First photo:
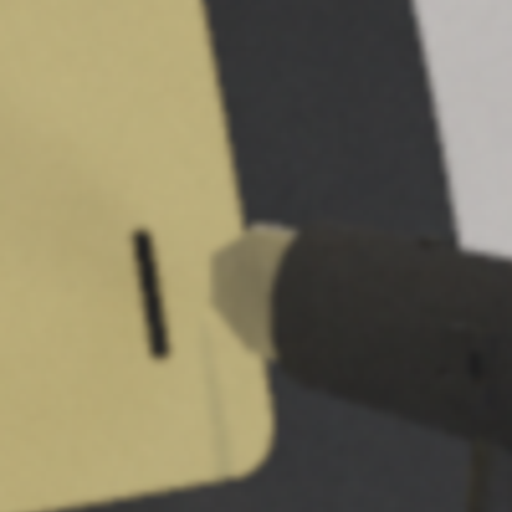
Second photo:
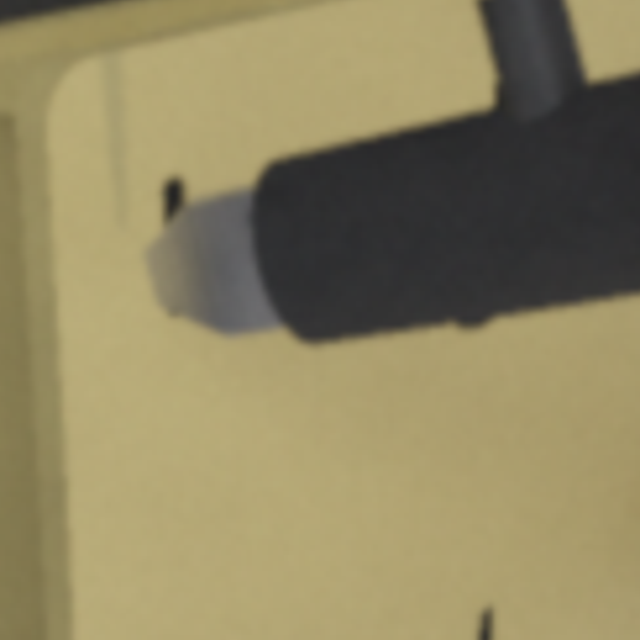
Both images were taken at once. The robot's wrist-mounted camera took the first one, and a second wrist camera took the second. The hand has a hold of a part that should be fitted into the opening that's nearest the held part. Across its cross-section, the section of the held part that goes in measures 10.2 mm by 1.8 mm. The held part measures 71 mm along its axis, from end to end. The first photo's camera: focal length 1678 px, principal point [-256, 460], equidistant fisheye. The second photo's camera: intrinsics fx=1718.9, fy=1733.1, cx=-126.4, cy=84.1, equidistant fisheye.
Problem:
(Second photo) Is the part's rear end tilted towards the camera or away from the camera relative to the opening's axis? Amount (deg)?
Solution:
0°
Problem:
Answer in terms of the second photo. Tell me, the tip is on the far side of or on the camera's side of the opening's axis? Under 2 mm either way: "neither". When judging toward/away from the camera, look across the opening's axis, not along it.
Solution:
Camera's side
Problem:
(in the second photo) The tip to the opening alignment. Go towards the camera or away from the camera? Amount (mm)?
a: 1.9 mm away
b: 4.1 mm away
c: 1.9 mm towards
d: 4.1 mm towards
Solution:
b
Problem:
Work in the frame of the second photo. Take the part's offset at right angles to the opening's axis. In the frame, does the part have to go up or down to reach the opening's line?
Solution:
It has to go up in the frame.
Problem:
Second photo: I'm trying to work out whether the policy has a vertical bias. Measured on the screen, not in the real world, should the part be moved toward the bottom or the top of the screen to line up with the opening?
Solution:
Top
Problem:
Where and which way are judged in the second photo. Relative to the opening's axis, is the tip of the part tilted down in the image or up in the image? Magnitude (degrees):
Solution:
Down, 19°
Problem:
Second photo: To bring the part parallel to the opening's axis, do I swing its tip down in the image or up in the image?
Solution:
Up
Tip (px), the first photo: [213, 278]
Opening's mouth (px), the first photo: [151, 294]
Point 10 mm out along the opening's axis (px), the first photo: [237, 274]
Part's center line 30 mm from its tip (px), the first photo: [473, 345]
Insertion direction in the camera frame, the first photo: [-0.47, 0.08, 0.88]
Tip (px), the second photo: [152, 278]
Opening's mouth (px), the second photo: [175, 247]
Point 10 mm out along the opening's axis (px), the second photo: [273, 273]
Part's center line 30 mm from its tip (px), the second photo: [511, 210]
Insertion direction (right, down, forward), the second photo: [-0.57, -0.11, 0.82]
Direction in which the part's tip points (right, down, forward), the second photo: [-0.63, 0.21, 0.75]
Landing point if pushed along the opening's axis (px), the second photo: [129, 271]
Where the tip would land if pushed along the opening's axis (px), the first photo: [192, 283]
